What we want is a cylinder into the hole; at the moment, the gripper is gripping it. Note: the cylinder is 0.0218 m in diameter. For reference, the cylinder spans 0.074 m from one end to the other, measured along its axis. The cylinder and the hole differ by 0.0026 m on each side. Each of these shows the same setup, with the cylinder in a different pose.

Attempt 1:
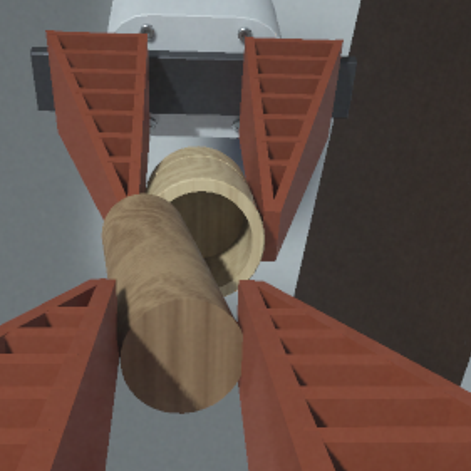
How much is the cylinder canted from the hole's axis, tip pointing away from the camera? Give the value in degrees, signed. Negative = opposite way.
0
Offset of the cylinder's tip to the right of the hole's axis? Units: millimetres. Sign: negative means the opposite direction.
-15
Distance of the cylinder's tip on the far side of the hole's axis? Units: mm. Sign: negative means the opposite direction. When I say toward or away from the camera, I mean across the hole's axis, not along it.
-2

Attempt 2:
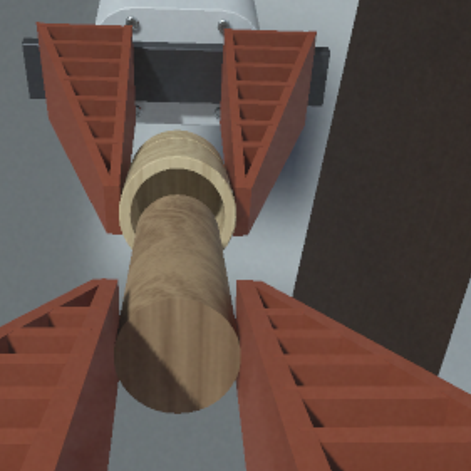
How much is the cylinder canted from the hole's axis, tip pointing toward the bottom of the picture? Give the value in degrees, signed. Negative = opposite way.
0
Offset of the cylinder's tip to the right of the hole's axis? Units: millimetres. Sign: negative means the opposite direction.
0
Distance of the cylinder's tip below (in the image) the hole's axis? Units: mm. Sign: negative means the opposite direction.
0

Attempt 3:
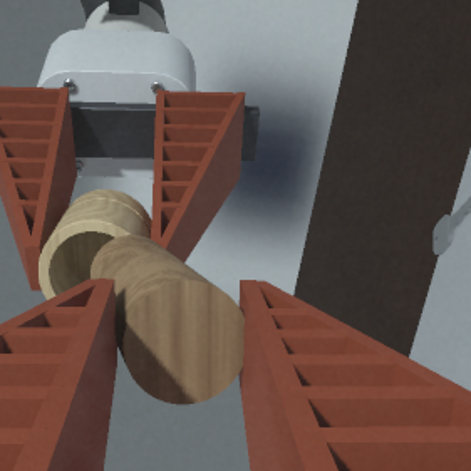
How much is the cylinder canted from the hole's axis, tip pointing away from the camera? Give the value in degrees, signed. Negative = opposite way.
11
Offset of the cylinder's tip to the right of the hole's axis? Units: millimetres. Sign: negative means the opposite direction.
10
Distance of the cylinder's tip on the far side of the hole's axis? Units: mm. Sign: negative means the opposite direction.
-12

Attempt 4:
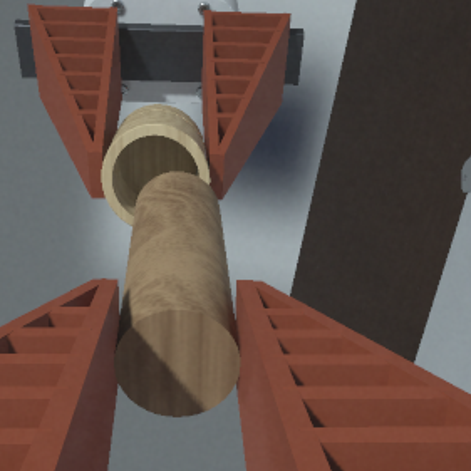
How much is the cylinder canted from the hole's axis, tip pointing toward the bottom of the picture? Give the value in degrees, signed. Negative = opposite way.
-6
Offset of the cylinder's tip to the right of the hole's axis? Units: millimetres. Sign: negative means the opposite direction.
7
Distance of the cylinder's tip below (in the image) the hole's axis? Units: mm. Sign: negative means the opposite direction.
-1

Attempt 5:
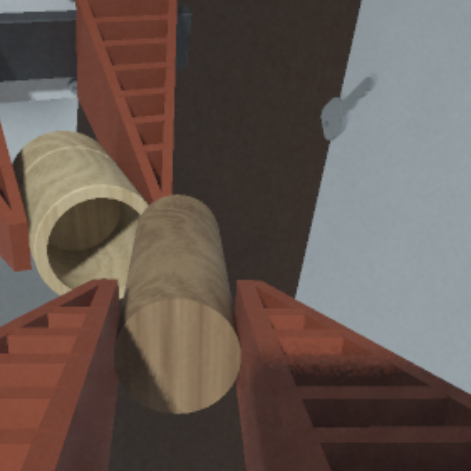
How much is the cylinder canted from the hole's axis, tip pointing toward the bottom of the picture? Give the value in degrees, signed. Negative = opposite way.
9
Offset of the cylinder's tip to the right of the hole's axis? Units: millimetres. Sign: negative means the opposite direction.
20
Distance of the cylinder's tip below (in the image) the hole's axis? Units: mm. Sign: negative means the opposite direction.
-2

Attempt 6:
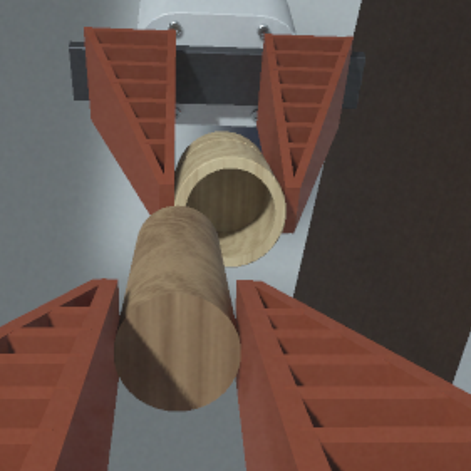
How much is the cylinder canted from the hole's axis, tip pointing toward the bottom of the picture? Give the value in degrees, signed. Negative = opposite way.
3
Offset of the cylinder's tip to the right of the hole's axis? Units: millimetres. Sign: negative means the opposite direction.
-16
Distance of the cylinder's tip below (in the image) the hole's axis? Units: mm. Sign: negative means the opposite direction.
1

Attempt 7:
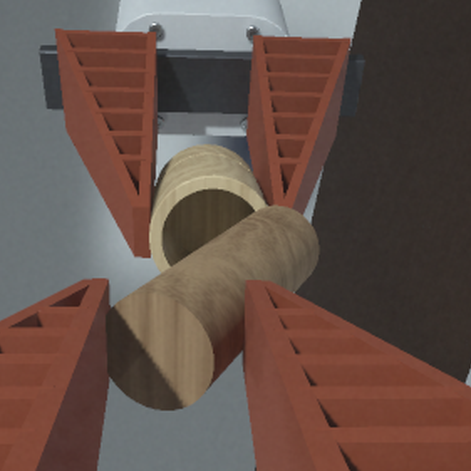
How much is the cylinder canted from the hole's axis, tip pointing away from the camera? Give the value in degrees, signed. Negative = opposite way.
9
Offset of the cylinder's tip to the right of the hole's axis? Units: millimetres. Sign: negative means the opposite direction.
16
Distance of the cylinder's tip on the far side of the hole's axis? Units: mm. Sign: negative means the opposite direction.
5
